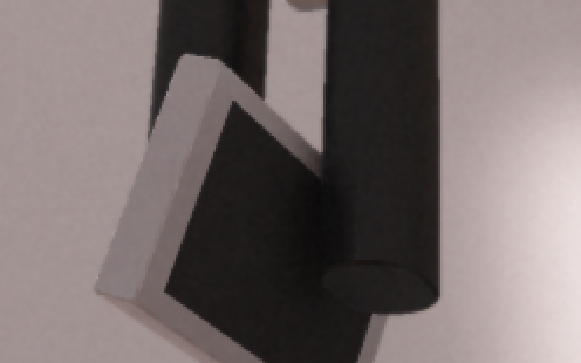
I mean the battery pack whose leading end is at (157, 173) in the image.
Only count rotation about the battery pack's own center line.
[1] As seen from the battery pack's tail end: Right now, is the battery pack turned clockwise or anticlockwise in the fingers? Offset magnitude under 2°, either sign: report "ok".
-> Anticlockwise
